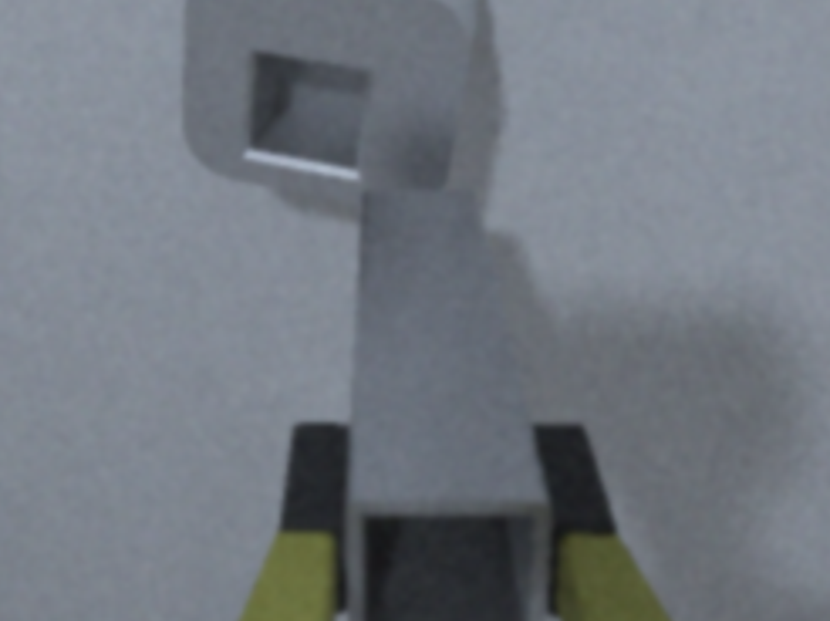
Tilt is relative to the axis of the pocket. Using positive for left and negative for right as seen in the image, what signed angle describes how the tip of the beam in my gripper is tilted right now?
7°
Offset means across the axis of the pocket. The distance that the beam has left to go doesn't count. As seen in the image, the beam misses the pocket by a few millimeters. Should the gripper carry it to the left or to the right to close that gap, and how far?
To the left, 26.3 mm
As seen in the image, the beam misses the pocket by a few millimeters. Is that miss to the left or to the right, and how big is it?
To the right, 26.3 mm
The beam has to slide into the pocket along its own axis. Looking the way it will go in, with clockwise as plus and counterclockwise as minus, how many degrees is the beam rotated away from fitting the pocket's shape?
-8°
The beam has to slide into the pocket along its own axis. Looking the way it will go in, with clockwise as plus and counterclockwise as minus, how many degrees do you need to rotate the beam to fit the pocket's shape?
+8°
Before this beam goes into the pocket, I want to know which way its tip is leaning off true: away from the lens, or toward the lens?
Away from the lens
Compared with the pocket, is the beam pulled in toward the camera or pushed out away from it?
Pushed out
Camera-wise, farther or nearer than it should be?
Farther
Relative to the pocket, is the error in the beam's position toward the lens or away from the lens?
Away from the lens
